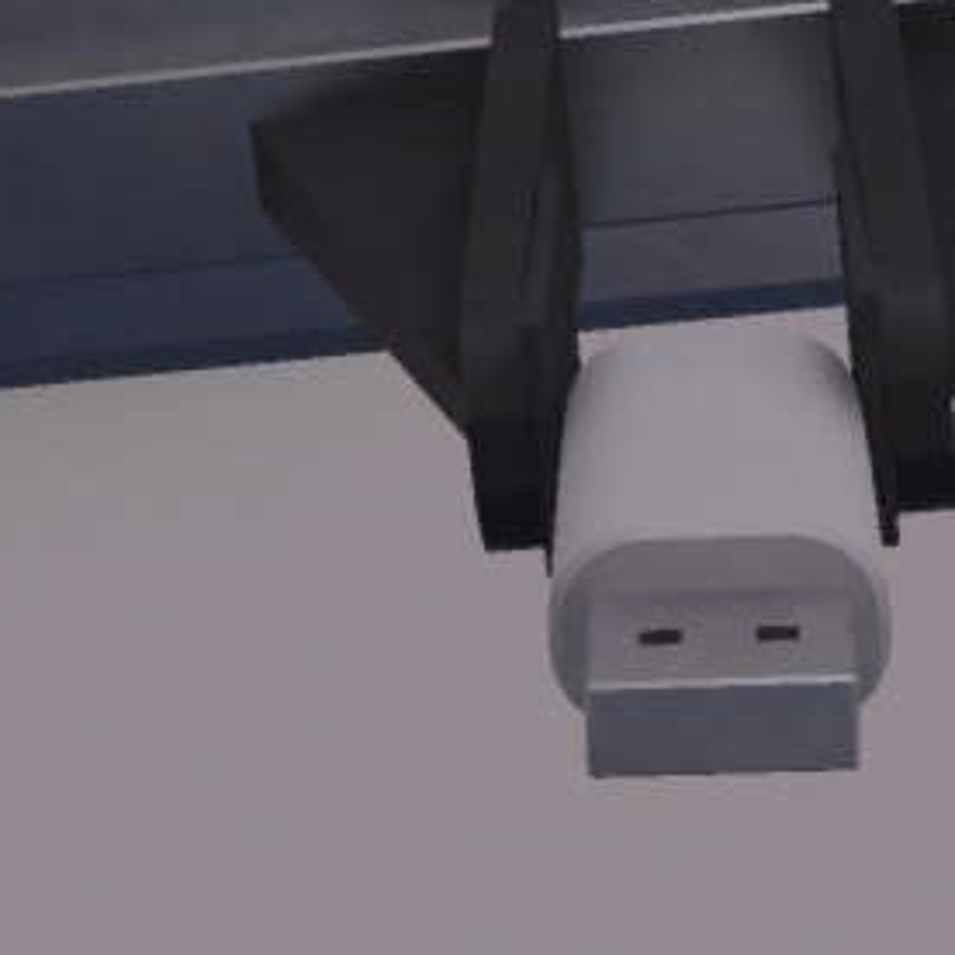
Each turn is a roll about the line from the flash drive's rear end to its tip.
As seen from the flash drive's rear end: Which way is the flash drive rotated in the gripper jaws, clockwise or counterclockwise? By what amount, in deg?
counterclockwise, 4 degrees
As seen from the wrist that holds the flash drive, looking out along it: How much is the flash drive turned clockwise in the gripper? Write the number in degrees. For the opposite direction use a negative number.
-4
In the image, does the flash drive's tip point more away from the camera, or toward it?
toward
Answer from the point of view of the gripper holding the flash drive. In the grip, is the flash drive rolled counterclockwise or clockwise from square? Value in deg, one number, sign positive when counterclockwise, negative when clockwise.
4
